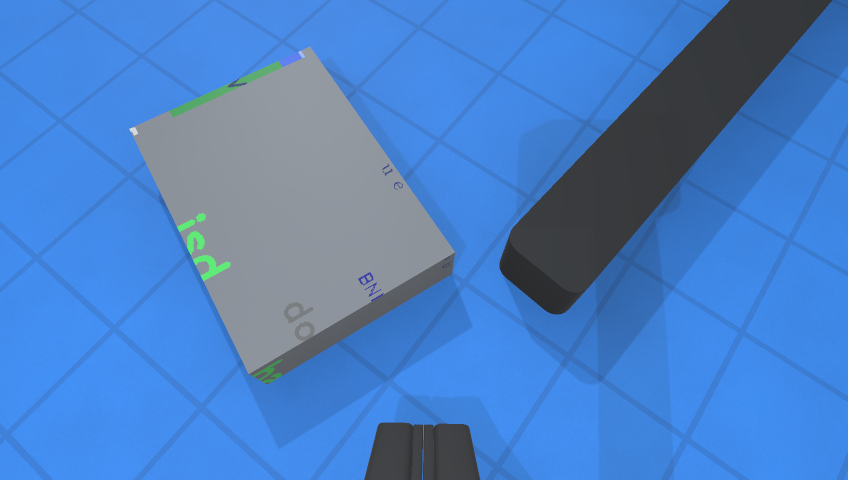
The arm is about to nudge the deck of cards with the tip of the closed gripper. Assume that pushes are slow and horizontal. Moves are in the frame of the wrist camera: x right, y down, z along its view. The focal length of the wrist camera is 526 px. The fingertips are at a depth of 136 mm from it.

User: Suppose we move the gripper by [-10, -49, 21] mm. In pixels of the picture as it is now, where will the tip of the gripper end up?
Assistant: [389, 257]

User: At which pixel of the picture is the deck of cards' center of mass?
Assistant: [290, 201]

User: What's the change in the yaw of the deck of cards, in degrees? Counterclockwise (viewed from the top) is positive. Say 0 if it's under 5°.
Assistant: 10

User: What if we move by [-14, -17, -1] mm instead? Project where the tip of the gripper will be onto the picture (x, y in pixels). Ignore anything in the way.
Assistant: [369, 385]

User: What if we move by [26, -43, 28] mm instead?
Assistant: [507, 273]
